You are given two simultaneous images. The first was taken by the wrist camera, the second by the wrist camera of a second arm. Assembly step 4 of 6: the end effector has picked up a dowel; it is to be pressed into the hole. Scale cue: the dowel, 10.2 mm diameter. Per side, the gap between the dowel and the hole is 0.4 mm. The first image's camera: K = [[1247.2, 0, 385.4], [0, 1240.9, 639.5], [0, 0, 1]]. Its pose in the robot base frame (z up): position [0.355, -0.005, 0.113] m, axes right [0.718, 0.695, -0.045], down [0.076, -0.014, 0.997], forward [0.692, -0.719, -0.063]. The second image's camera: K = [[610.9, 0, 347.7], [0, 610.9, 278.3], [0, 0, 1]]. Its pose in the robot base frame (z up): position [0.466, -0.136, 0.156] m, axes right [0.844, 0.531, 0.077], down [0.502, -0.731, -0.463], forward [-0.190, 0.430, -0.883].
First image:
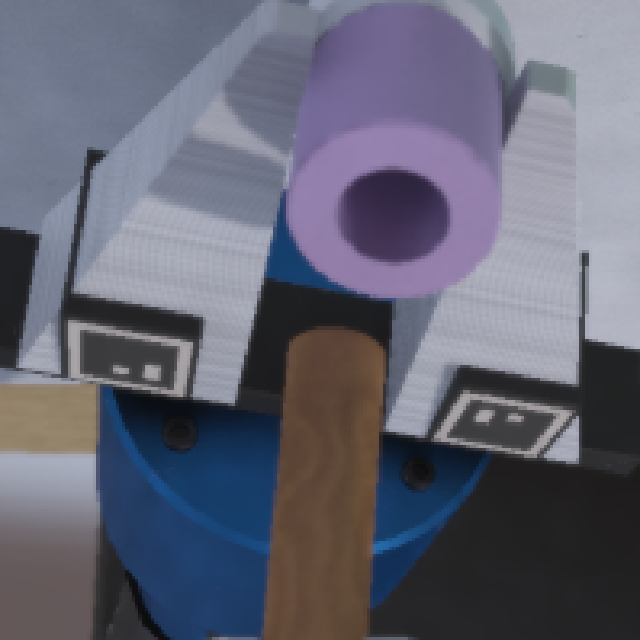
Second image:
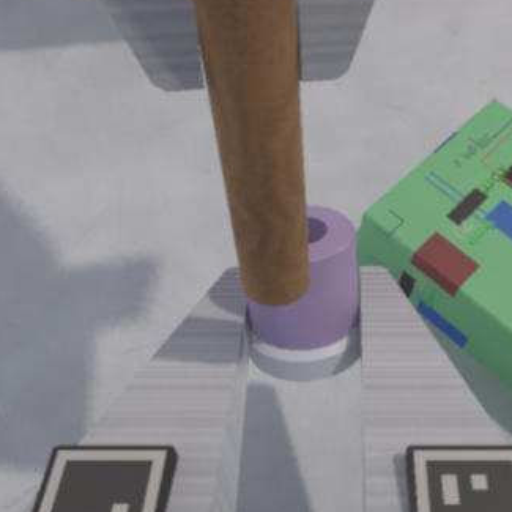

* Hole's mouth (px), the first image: (393, 217)
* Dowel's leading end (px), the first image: (337, 354)
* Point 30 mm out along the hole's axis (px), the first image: (376, 455)
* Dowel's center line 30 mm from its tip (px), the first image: (316, 619)
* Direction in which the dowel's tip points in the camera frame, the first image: [0.05, -0.94, 0.32]
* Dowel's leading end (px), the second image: (276, 280)
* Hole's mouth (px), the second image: (296, 230)
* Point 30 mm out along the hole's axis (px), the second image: (278, 52)
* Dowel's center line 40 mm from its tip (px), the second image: (245, 14)
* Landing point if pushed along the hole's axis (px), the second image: (277, 288)
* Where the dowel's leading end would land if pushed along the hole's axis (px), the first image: (337, 345)
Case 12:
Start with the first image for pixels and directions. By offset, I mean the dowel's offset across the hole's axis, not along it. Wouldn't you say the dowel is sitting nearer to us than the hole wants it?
No
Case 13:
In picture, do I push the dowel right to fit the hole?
Yes
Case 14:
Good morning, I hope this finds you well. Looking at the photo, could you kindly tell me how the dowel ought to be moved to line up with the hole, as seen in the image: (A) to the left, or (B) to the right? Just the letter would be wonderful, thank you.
B
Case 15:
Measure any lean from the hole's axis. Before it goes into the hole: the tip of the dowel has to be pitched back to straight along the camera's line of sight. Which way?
Away from the lens
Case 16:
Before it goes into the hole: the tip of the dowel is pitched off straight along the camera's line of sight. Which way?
Toward the lens
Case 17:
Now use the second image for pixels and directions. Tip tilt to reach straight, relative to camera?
14° toward the camera.
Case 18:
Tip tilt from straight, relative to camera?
14° away from the camera.
